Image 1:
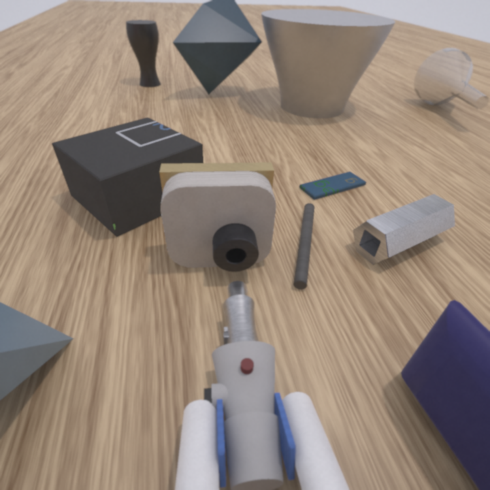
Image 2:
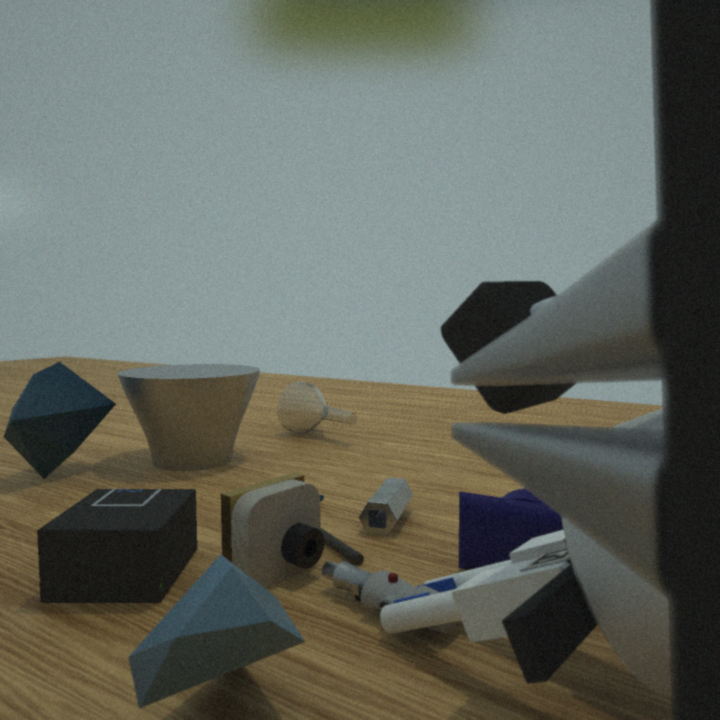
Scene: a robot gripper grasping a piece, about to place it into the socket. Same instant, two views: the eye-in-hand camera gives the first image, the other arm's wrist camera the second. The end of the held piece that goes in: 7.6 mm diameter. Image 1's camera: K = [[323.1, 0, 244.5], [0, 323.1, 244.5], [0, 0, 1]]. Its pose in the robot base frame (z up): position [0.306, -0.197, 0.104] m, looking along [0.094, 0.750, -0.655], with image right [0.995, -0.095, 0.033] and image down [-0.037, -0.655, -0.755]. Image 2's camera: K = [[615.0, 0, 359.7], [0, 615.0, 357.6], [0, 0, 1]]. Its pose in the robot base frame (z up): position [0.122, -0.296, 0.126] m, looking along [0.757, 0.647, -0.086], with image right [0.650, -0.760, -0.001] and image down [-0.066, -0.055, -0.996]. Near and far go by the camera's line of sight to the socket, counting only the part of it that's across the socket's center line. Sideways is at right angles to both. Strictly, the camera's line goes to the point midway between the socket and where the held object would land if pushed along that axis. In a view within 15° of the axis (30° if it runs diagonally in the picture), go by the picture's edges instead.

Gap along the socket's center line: 10 mm
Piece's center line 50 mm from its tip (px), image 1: (250, 423)
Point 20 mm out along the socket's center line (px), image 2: (343, 560)
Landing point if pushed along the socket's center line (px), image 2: (310, 563)

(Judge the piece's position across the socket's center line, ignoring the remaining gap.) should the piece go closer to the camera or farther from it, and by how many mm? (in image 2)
closer to the camera, 3 mm

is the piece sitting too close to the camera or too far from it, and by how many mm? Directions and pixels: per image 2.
too far from the camera, 3 mm
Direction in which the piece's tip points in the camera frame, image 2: [-0.76, -0.06, 0.65]
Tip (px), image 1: (237, 287)
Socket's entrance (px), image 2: (310, 548)
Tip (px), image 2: (327, 569)
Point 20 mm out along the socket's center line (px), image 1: (240, 294)
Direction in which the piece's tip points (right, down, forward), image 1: [-0.09, -0.65, 0.75]
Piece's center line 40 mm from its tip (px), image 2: (398, 596)
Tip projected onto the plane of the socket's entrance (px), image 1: (235, 268)
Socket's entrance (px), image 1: (236, 256)

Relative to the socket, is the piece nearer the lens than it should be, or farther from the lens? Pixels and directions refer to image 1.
Farther

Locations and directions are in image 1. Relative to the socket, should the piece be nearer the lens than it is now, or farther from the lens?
Nearer
